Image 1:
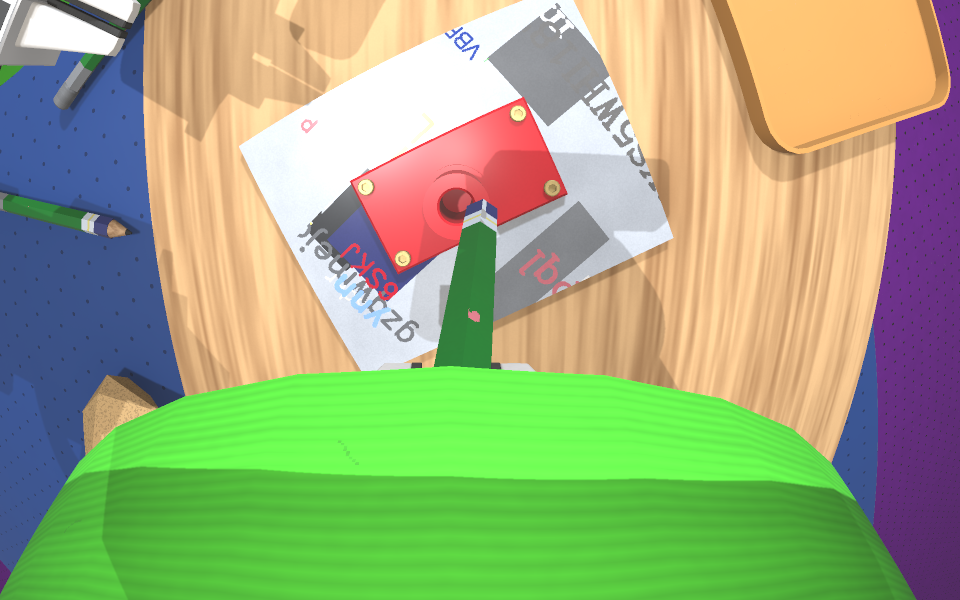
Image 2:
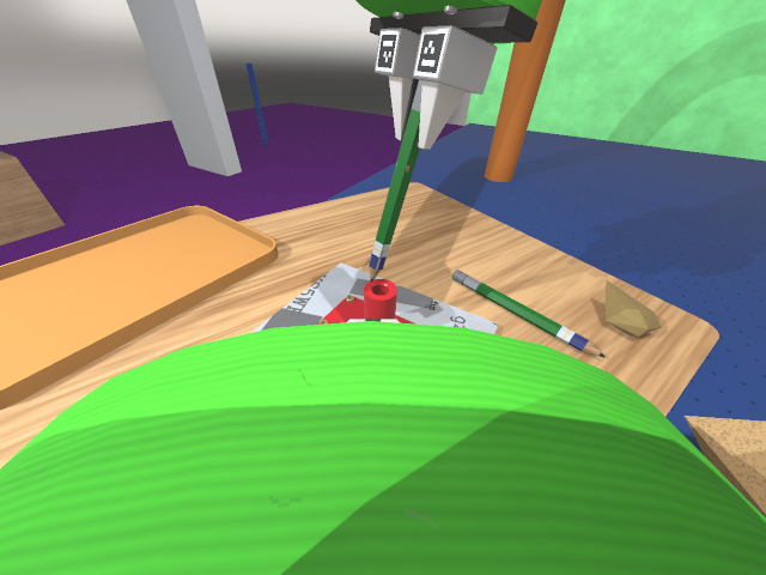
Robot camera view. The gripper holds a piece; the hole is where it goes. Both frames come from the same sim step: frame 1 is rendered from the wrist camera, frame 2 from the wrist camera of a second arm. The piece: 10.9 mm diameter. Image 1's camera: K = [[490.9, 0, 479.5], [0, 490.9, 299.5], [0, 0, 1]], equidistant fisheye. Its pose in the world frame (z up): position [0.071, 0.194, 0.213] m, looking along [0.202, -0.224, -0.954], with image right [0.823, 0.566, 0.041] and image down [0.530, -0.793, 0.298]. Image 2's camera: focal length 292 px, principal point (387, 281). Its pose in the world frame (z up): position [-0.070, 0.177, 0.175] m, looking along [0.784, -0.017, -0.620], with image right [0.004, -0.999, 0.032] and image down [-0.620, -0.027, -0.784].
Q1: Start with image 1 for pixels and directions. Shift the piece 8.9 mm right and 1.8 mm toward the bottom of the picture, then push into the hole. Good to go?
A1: Not yet. That move goes the wrong way. Tilt the piece's tail end 5° right and 13° toward the top of the picture, pivoting on its leading end. Shift the piece 8.9 mm left and 1.8 mm toward the bottom of the picture. Then slide it straight in.
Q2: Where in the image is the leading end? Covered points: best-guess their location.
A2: (483, 201)
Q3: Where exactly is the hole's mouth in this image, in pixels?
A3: (456, 206)
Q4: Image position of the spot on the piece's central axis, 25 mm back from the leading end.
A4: (479, 229)
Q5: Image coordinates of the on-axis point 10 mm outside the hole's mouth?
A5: (456, 210)
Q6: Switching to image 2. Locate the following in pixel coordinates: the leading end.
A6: (371, 281)
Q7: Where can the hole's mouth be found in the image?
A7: (380, 289)
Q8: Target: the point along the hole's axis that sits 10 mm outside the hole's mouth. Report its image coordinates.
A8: (380, 277)
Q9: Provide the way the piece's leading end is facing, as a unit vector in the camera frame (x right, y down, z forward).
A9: [-0.26, 0.79, 0.56]
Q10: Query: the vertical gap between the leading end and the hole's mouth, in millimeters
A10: 1.3
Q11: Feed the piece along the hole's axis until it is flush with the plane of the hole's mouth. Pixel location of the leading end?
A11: (371, 283)
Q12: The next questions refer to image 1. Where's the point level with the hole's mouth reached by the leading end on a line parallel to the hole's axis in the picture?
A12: (483, 201)
